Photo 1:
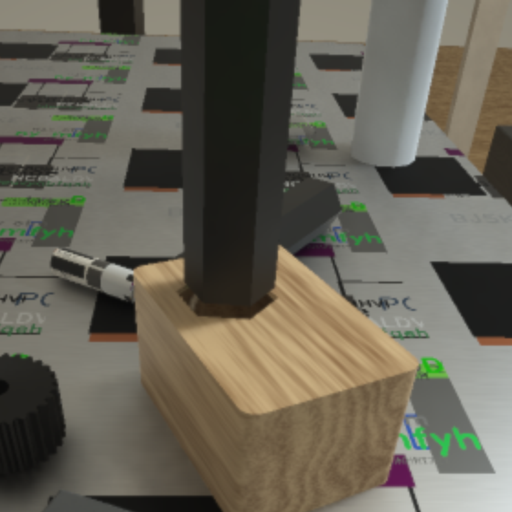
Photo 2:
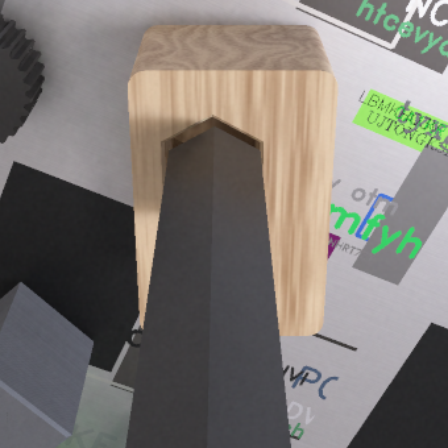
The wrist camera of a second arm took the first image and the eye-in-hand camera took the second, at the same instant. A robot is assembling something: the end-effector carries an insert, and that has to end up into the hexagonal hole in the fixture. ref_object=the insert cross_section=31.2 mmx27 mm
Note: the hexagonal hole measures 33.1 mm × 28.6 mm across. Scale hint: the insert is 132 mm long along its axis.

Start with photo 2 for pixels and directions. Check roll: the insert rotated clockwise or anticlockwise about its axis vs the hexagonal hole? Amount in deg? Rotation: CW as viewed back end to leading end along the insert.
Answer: 0°
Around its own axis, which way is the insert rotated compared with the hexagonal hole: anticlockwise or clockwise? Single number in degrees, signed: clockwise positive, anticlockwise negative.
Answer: 0
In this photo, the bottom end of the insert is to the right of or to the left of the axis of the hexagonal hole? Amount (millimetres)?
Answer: 0.7 mm right
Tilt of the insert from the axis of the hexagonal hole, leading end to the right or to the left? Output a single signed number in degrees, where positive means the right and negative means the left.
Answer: 0
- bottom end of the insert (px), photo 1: [229, 284]
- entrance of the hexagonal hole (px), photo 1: [226, 294]
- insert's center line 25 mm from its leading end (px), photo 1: [232, 212]
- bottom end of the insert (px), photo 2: [214, 174]
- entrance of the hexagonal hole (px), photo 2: [212, 168]
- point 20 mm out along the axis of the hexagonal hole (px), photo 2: [211, 199]
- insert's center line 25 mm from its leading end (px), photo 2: [213, 215]
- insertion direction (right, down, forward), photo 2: [0.00, -0.42, 0.91]
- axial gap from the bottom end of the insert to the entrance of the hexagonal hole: 3.8 mm
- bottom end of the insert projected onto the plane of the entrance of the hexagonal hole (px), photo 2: [214, 168]
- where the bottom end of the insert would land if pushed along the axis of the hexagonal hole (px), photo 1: [229, 294]
